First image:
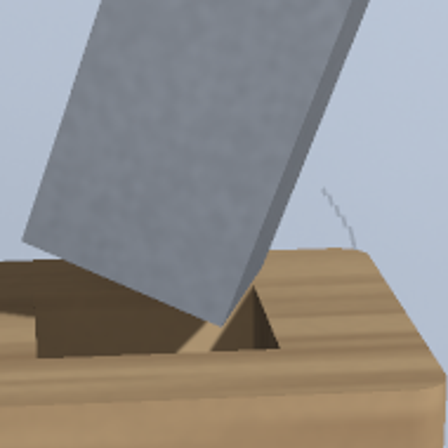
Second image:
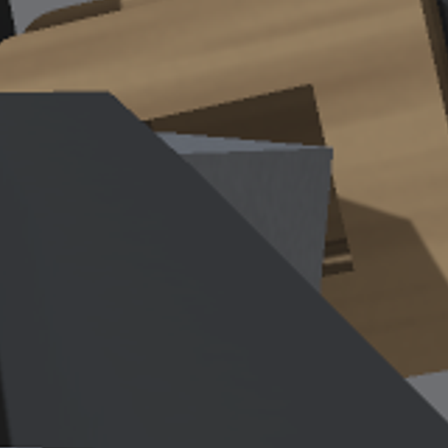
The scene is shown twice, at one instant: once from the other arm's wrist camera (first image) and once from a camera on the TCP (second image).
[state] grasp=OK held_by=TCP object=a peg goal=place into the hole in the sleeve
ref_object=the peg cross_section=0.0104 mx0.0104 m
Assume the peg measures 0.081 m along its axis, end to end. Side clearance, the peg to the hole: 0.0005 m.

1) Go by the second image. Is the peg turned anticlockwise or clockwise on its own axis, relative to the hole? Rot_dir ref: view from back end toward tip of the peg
clockwise
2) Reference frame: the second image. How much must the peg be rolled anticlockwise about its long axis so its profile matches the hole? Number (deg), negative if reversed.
17
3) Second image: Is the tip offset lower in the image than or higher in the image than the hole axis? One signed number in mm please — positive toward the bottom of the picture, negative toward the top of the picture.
1.5
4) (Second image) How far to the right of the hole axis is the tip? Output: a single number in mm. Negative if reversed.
0.4
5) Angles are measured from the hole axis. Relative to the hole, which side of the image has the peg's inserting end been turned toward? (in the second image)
Right
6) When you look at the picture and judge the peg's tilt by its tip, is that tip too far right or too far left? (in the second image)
The tip is too far right.
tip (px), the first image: (146, 254)
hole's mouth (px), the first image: (150, 319)
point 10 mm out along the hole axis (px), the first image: (147, 113)
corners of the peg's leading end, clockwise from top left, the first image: (21, 241), (78, 189), (262, 267), (221, 327)
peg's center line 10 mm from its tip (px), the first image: (217, 62)
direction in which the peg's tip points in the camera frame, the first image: [-0.32, 0.79, 0.52]
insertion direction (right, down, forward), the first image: [0.03, 0.89, 0.44]
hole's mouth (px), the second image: (234, 197)
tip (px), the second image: (239, 227)
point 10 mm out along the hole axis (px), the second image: (226, 212)
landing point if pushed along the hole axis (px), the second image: (241, 223)
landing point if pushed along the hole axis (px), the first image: (147, 310)
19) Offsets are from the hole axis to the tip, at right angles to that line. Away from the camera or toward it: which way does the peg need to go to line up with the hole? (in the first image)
toward
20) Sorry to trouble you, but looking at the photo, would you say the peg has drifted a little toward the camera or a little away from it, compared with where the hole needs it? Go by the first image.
away
